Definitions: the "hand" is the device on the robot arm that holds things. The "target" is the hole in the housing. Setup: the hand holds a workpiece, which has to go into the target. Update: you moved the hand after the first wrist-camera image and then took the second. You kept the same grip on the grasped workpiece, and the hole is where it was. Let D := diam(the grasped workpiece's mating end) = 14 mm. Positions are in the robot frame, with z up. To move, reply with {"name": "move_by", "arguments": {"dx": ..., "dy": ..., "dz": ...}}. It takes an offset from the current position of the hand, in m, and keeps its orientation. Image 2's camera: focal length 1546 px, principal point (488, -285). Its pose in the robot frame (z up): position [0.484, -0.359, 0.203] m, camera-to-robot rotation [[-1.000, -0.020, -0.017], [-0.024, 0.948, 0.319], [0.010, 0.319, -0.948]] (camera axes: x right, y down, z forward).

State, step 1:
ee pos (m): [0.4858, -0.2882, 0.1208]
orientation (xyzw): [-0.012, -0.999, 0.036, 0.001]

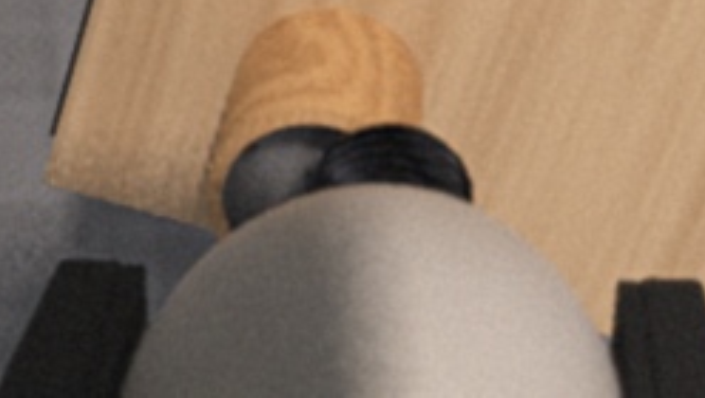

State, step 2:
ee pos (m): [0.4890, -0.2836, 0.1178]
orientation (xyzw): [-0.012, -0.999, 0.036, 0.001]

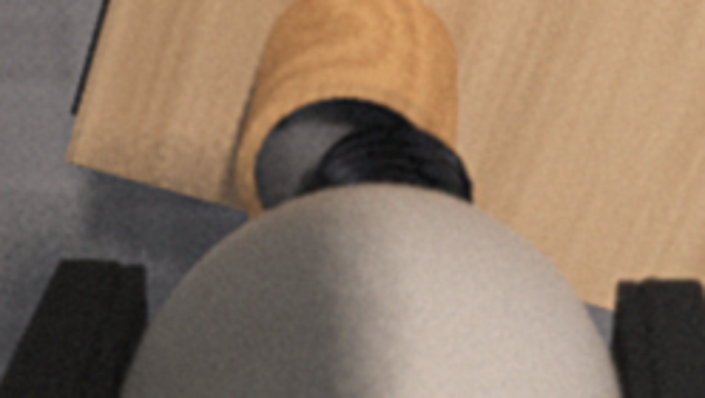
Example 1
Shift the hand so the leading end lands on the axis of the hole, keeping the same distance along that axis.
{"name": "move_by", "arguments": {"dx": 0.0037, "dy": -0.0011, "dz": 0.0000}}

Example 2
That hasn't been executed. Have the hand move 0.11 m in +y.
{"name": "move_by", "arguments": {"dx": 0.0000, "dy": 0.1100, "dz": 0.0000}}

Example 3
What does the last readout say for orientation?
[-0.012, -0.999, 0.036, 0.001]

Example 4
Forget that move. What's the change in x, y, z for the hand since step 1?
[0.0032, 0.0046, -0.0030]
